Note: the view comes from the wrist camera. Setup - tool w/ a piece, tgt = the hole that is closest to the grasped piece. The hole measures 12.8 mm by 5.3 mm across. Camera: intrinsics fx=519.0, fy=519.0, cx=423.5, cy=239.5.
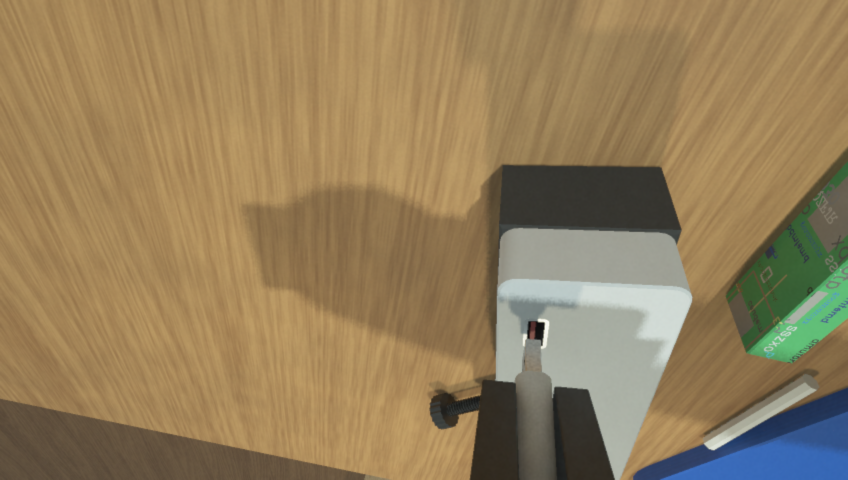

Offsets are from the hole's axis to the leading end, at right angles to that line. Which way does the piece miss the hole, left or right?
left
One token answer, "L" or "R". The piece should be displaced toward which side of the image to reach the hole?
R
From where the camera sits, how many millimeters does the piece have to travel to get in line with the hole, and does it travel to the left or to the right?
1.4 mm, to the right
